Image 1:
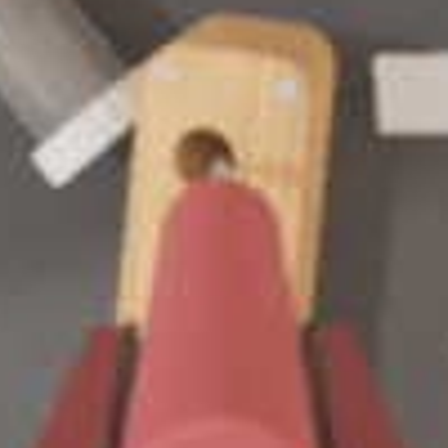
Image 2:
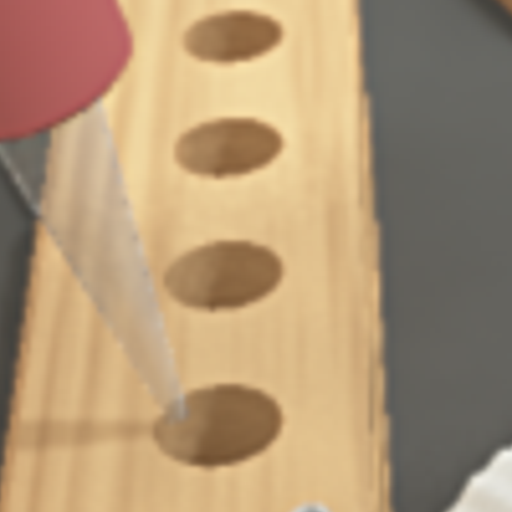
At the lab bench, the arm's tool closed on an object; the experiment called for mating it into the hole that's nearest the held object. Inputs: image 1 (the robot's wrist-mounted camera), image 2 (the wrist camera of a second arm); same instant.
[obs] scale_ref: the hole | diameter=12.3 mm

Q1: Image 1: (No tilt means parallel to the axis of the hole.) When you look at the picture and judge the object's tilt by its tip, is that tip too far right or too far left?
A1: The tip is too far left.

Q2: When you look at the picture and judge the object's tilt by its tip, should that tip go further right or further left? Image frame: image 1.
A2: The tip should go further right.

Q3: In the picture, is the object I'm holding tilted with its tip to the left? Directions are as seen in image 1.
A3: Yes

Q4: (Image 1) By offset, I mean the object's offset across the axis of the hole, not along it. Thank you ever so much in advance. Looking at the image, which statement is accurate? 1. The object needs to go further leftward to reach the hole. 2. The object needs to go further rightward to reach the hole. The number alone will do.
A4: 1

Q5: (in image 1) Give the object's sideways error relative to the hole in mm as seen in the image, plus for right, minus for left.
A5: +4 mm

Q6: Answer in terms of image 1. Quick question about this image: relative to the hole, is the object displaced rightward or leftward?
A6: It's displaced rightward.
